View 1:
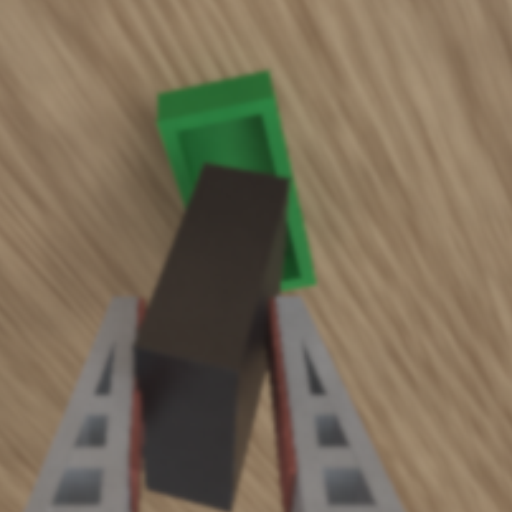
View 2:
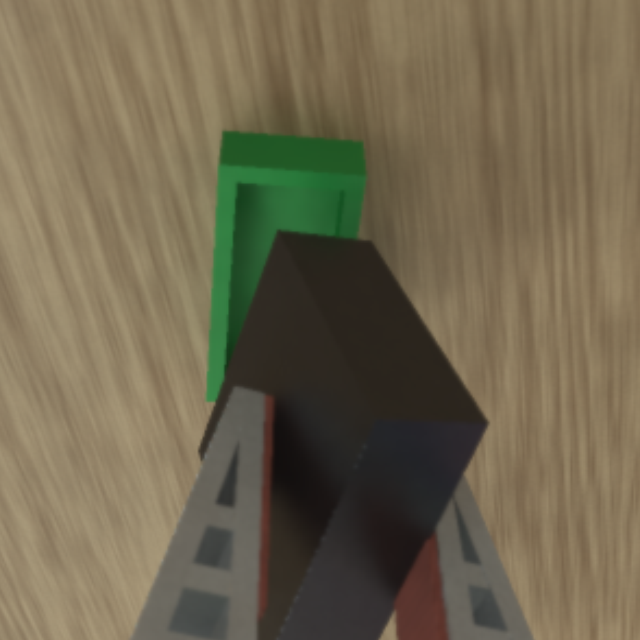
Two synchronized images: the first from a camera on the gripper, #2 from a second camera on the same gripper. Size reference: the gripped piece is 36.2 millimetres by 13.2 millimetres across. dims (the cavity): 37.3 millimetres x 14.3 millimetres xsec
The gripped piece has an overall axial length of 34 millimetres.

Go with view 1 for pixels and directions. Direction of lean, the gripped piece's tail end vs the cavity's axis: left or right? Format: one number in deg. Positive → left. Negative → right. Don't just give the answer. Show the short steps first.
Leading end at (243, 250)
30 mm back along its center line: (194, 412)
If it were straight, that would be at (257, 404)
The difference has a component of 64.2 px left
At about 7.42 px/mm, that's 64.2 / 7.42 = 8.7 mm
Its tail end leans asin(8.7 / 30) = 17° that way, so its leading end points right
Final answer: 17

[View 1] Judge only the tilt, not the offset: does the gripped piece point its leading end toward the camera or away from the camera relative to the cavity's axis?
toward

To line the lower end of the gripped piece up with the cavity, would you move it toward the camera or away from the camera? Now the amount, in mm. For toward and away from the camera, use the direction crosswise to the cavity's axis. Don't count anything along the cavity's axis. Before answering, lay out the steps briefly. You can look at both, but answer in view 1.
View 1: leading end at (243, 250), cavity at (242, 209)
View 2: leading end at (281, 349), cavity at (280, 297)
Let g be the gap along the axis, d the offset away from view 1's camera, and s the offset to the right in view 1
s ≈ -0.4 mm
In view 1 it looks 6.6 mm out along the axis: 0.64 g + 0.77 d = 6.6
In view 2 it looks 6.8 mm out along the axis: 0.63 g - 0.76 d - 0.15 s = 6.8
Solving: g = 10.5 mm, d = -0.2 mm
Final answer: away, 0.2 mm

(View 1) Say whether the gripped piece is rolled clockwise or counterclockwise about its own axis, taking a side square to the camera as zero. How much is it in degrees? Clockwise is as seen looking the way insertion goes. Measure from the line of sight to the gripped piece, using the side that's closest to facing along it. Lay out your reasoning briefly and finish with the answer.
Across its leading end, its midline runs from (204, 242) to (283, 258)
Square to the camera, that would run from (204, 237) to (282, 262)
So it's rolled about 9° counterclockwise
Final answer: counterclockwise, 9°

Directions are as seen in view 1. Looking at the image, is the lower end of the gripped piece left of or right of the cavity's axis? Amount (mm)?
left, 0.4 mm

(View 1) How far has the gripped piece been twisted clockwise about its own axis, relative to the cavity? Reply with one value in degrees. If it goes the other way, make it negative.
14

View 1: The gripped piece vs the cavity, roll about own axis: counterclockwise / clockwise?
clockwise
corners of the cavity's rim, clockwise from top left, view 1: (175, 131), (261, 113), (301, 278), (225, 292)
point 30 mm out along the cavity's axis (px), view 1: (254, 343)
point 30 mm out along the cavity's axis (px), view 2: (275, 461)
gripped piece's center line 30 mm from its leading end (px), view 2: (359, 523)
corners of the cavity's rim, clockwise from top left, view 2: (236, 182), (345, 190), (317, 396), (223, 390)
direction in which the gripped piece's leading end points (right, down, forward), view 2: [-0.30, -0.50, 0.81]
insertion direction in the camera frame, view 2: [0.00, -0.54, 0.84]
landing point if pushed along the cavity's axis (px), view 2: (282, 298)
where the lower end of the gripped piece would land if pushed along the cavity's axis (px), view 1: (239, 208)

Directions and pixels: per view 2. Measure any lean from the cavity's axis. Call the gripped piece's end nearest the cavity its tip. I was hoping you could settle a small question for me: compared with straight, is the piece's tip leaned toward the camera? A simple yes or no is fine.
No

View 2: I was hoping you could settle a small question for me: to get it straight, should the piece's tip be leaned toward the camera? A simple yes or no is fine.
Yes
